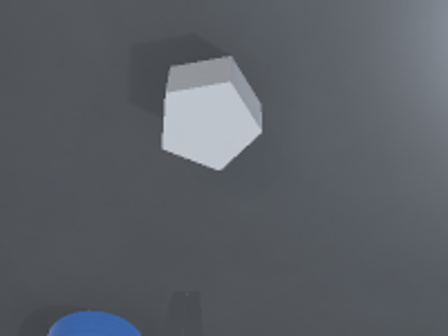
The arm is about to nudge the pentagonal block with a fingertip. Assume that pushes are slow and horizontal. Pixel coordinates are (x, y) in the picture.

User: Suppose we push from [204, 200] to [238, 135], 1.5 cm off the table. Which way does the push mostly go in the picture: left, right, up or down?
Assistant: up

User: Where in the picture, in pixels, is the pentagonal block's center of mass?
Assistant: [209, 112]

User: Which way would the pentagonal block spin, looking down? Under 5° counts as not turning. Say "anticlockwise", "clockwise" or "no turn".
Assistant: anticlockwise
